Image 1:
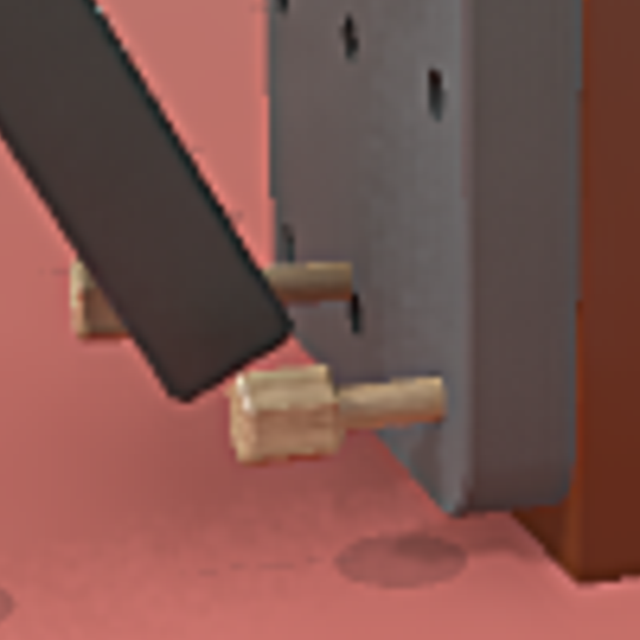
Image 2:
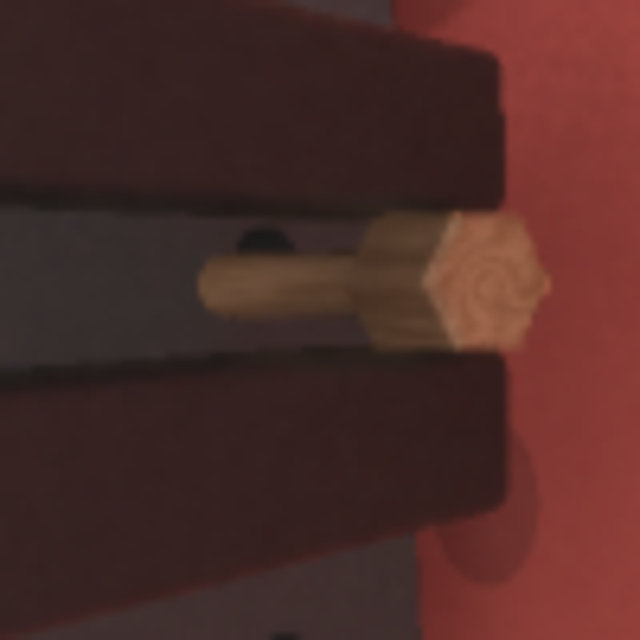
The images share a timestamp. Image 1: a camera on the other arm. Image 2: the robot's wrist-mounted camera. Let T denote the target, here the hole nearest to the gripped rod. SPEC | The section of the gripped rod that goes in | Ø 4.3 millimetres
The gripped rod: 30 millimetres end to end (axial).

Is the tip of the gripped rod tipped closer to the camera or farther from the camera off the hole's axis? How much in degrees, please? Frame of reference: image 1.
Closer, 2.8°
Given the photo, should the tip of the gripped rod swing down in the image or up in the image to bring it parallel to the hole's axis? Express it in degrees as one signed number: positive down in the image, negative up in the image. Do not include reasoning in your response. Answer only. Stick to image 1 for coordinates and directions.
-1.3
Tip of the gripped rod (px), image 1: [348, 280]
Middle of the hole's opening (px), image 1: [355, 313]
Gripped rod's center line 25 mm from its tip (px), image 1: [119, 297]
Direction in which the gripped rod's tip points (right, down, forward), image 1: [0.96, -0.09, 0.25]
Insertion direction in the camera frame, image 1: [0.95, -0.11, 0.29]
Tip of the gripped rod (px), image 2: [226, 284]
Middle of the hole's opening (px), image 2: [266, 261]
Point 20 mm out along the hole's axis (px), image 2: [438, 240]
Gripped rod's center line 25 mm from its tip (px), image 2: [445, 281]
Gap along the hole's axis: 0.3 mm
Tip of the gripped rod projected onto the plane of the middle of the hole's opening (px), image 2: [224, 285]
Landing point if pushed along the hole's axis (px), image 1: [350, 280]
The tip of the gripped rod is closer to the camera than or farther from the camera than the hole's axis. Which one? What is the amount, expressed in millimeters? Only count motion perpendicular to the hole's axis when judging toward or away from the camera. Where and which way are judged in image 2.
Closer, 3.5 mm
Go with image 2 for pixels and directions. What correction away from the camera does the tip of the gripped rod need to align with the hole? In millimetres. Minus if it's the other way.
3.5
